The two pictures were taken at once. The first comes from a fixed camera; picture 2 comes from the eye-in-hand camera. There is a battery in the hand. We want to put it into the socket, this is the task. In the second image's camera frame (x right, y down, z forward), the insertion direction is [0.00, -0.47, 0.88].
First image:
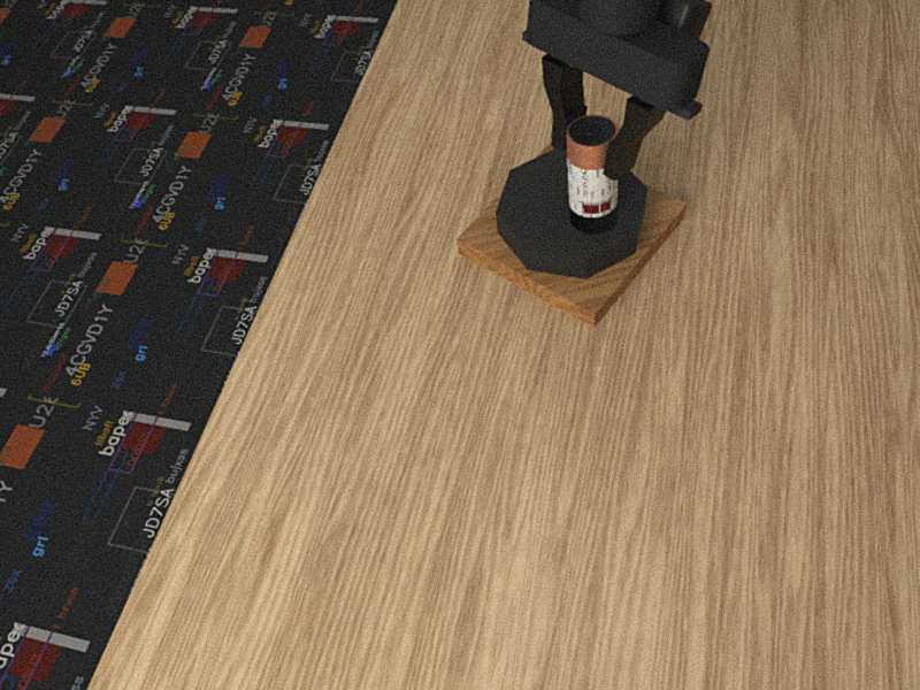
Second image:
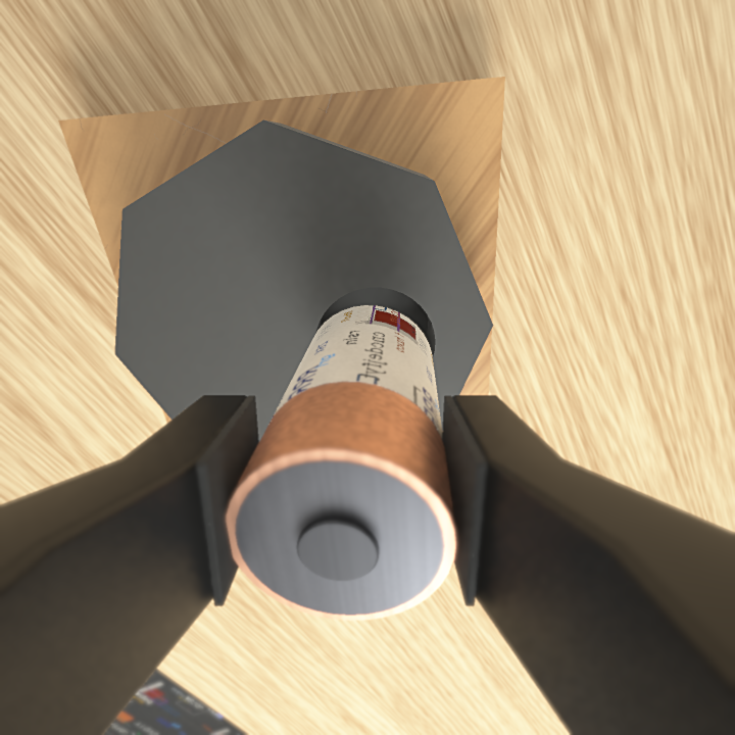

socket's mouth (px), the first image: (593, 215)
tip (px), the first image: (593, 201)
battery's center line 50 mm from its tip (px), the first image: (592, 143)
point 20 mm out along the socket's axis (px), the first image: (594, 195)
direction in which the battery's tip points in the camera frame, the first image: [0.13, 0.61, 0.78]
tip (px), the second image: (370, 365)
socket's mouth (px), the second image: (375, 346)
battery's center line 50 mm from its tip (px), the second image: (347, 493)
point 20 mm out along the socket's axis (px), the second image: (376, 378)
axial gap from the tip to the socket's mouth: 13.2 mm
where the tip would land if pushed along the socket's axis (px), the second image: (370, 344)
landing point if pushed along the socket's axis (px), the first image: (592, 214)
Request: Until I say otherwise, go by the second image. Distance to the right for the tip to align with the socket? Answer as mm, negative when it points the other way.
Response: 1.5
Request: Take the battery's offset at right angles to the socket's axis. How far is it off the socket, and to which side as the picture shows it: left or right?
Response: 1.5 mm to the left
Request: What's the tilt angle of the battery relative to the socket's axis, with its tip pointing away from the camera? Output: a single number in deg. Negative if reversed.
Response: 2
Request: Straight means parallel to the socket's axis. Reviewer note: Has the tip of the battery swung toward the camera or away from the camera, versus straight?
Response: The tip has swung 2° away from the camera.
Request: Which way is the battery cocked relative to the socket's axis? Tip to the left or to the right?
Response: right
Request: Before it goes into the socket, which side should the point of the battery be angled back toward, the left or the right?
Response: It should be angled back toward the left.
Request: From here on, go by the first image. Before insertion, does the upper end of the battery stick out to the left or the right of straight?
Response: left
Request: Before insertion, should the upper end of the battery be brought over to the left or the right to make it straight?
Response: right
